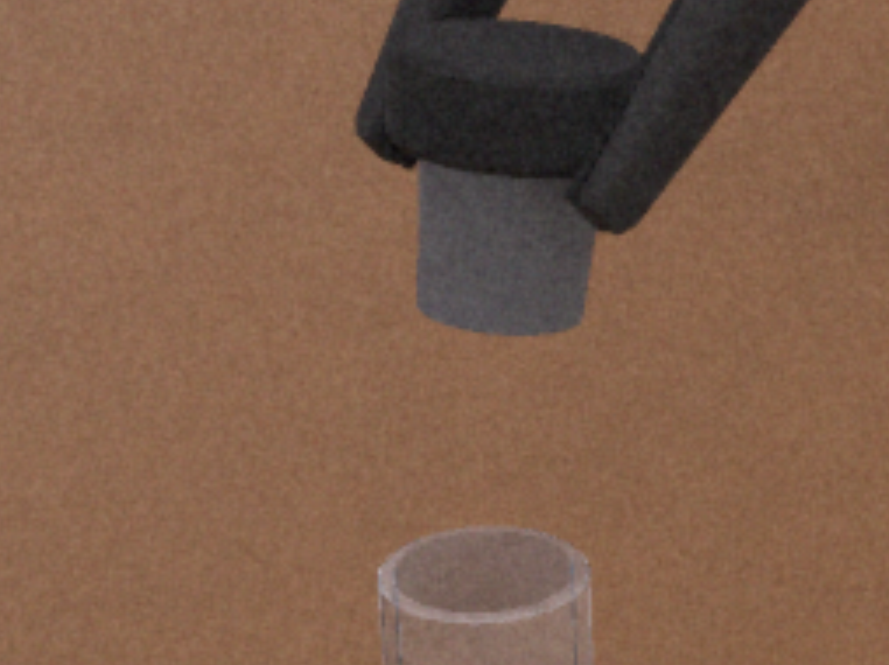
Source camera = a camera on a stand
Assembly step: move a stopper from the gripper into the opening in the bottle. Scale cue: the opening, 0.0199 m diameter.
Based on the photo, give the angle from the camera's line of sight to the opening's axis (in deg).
63.4
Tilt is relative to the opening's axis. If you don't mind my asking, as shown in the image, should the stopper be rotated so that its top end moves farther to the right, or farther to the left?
Its top end should move 7.1° farther to the left.
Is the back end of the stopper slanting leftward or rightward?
It slants rightward.
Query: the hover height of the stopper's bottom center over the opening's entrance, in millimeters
29.3
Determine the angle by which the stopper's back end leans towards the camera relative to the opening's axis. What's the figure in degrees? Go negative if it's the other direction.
-6.5
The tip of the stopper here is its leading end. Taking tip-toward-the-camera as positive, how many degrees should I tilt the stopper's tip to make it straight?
-6.5 degrees
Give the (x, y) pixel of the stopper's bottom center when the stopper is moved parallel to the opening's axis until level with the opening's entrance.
x=510, y=560
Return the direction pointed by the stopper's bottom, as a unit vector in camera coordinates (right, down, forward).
[-0.08, 0.90, 0.43]
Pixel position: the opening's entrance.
x=483, y=571
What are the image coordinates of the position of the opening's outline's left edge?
x=392, y=575
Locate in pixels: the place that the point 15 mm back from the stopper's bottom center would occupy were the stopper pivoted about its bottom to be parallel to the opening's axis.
x=493, y=176
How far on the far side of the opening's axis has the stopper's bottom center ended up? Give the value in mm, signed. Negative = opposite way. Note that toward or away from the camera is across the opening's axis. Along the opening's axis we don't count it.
2.5
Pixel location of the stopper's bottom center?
x=499, y=310
